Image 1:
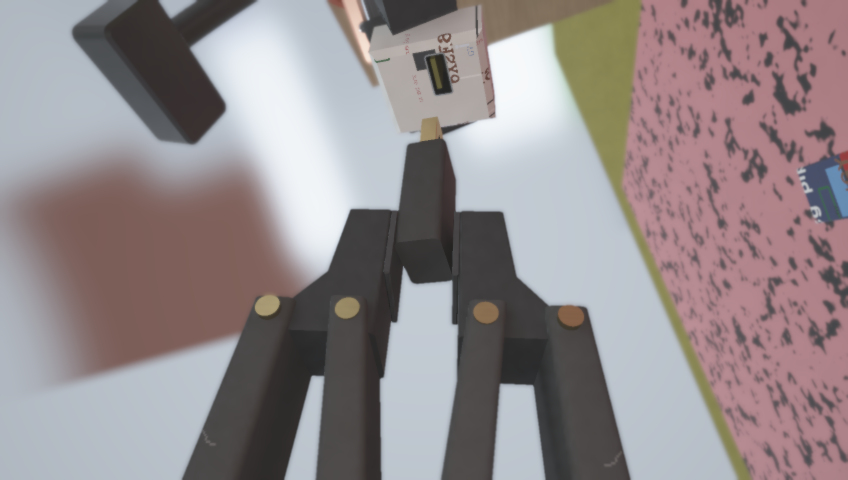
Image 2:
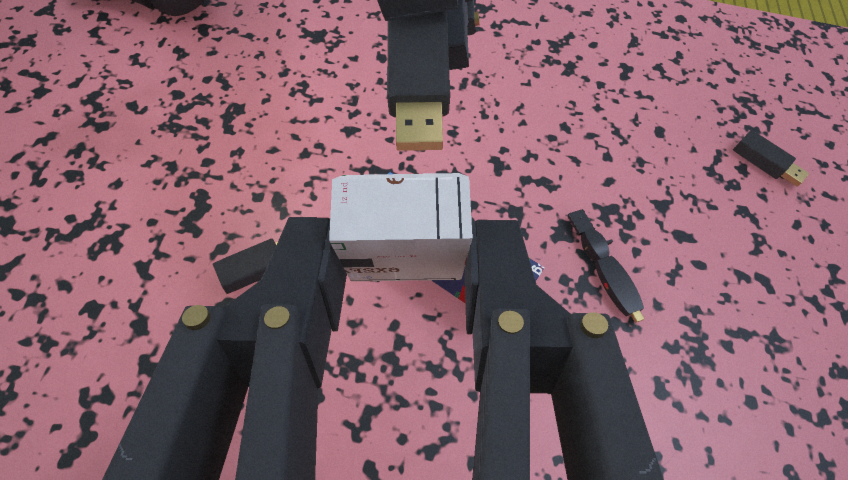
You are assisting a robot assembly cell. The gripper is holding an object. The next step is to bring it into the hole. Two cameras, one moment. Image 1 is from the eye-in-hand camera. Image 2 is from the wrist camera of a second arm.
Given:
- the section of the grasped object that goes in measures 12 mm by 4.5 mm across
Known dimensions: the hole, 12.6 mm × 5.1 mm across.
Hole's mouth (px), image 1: [439, 75]
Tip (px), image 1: [434, 134]
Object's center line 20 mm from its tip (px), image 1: [430, 184]
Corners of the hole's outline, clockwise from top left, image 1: [425, 56], [443, 53], [452, 92], [435, 95]
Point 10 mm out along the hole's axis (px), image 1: [437, 95]
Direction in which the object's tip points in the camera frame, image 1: [0.06, -0.77, 0.64]
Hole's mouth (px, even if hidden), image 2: [385, 204]
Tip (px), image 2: [419, 146]
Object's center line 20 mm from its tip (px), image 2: [418, 81]
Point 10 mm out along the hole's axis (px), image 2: [385, 169]
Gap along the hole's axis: 15.1 mm
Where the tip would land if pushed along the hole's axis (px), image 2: [420, 199]
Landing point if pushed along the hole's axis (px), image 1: [437, 102]
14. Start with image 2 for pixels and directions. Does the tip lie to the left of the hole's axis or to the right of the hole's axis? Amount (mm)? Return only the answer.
8.8 mm right
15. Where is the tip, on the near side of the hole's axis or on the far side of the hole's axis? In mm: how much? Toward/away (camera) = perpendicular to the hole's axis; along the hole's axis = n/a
3.0 mm to the near side
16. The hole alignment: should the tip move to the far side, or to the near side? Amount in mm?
3.0 mm to the far side
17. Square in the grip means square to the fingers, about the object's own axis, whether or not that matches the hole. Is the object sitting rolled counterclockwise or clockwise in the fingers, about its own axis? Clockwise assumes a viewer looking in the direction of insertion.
Counterclockwise
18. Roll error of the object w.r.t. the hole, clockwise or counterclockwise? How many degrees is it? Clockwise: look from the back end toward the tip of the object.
0°
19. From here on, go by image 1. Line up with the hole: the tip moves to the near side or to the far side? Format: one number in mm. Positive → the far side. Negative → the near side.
-9.3
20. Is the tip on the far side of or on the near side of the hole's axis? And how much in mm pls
9.3 mm to the far side
